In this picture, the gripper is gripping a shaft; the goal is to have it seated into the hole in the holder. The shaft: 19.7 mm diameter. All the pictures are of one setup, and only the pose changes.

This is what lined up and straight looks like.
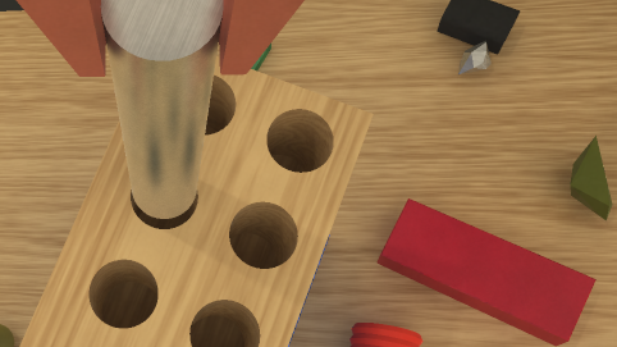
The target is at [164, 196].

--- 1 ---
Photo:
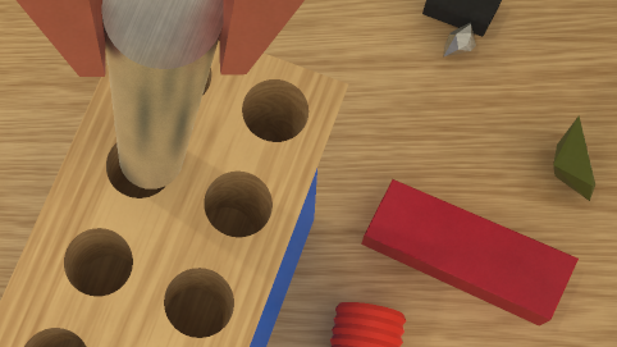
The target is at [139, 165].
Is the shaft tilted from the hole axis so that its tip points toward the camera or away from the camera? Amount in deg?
away, 6 deg
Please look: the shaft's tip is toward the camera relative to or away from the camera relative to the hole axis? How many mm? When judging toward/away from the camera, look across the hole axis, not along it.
toward, 0.7 mm
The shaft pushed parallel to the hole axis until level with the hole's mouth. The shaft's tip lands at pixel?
[151, 166]

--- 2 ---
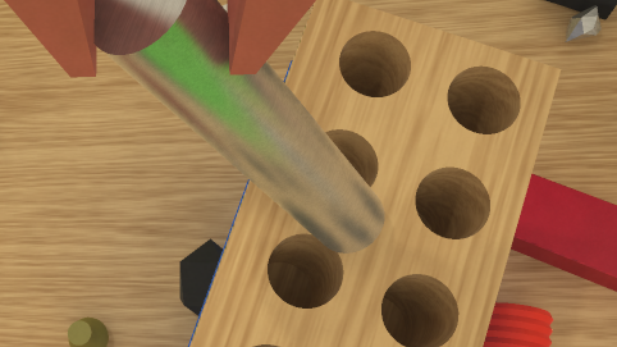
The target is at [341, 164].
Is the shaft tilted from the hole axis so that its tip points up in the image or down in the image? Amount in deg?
down, 8 deg
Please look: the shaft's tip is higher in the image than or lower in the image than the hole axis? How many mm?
lower, 17.7 mm
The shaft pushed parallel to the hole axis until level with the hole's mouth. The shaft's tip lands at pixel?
[344, 224]

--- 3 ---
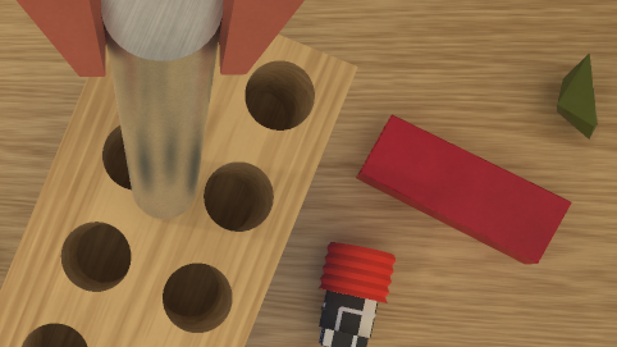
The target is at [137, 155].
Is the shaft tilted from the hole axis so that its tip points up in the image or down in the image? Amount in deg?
down, 12 deg
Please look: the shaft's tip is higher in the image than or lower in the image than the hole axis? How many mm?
lower, 9.8 mm
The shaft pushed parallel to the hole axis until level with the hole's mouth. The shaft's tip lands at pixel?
[164, 187]
